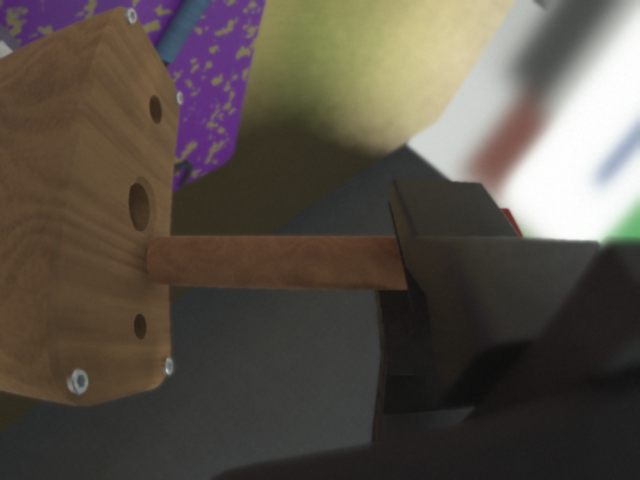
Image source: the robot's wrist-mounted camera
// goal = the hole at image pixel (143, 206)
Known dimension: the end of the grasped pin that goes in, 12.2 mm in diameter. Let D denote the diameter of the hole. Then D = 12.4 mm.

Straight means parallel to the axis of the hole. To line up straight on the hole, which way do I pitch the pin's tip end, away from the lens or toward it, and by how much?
Toward the lens, 4°
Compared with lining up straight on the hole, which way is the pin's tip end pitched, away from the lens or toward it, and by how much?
Away from the lens, 4°
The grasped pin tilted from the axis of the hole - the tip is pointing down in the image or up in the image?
up
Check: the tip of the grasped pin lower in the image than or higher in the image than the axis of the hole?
lower
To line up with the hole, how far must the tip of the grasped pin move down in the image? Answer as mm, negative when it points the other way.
-13.8
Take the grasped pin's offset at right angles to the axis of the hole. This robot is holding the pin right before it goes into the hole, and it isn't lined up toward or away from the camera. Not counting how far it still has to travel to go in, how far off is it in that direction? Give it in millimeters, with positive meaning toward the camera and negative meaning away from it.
-1.3 mm
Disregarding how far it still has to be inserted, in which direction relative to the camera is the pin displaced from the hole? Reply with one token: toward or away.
away
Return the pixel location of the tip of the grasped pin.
(152, 260)
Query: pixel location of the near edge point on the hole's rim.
(131, 205)
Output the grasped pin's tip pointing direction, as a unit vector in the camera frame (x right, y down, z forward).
[-1.00, 0.00, 0.07]
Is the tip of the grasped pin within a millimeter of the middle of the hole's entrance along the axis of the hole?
yes
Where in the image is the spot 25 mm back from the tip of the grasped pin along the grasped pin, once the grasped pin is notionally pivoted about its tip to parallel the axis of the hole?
(245, 252)
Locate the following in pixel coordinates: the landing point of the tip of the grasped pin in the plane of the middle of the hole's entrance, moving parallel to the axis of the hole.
(150, 260)
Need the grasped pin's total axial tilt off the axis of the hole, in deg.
6
